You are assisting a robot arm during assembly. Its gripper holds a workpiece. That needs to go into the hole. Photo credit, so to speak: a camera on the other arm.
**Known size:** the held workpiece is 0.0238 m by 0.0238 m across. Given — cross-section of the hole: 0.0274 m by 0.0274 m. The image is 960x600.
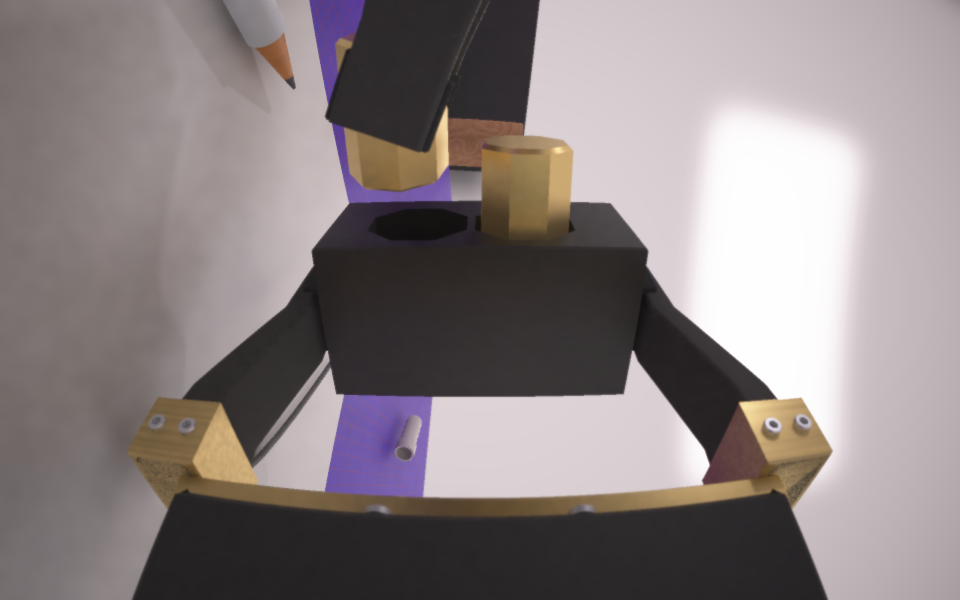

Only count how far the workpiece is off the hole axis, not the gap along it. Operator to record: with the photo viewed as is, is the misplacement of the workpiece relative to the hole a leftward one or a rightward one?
Leftward
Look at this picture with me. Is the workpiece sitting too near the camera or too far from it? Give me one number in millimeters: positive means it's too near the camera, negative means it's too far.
+6 mm
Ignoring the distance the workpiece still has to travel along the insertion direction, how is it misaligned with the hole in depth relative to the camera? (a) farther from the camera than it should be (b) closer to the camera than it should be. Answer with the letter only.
b
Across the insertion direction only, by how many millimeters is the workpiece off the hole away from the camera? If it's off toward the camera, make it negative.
-6 mm
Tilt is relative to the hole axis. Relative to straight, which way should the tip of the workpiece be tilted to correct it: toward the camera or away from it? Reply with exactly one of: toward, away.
toward
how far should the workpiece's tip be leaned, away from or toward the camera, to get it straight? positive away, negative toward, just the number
-11.5°
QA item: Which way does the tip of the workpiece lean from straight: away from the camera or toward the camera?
The tip leans 11.5° away from the camera.
